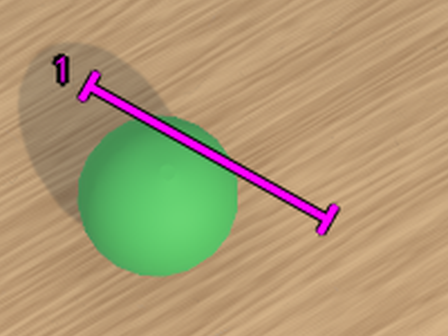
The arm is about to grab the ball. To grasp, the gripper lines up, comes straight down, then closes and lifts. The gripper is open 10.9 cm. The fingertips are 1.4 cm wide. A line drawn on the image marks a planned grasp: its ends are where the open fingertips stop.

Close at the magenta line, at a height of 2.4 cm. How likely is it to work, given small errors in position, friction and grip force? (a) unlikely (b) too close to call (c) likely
a
